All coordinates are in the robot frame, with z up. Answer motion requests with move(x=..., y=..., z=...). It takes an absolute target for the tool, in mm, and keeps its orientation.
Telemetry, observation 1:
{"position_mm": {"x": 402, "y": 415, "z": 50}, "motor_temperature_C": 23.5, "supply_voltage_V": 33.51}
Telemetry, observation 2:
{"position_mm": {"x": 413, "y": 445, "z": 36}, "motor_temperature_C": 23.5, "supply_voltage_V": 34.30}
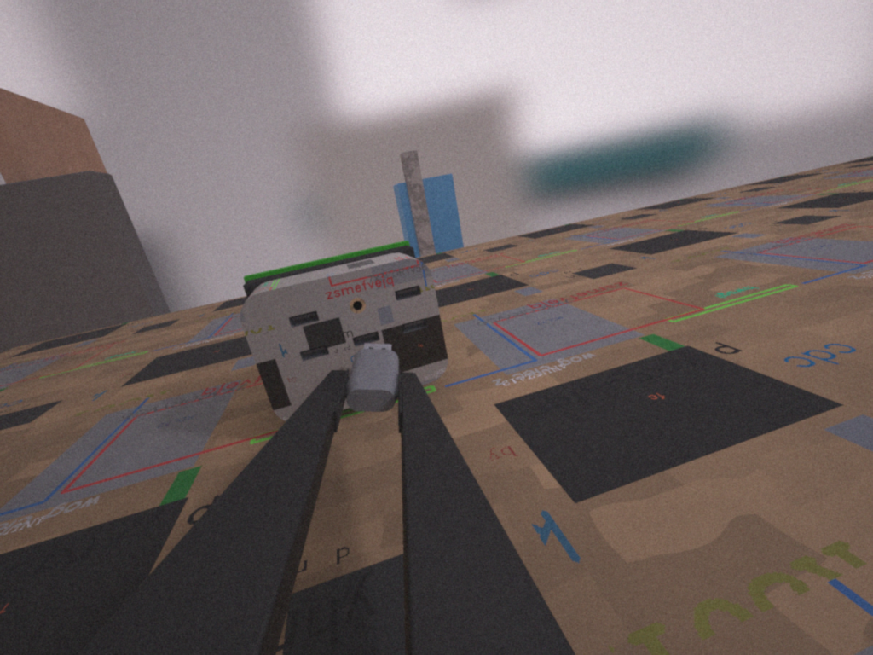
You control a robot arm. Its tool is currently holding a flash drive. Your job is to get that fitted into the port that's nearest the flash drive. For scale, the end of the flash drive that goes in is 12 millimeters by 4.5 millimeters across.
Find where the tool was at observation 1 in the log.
{"x": 402, "y": 415, "z": 50}
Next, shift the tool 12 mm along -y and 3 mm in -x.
move(x=410, y=433, z=36)
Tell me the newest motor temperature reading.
23.5 C
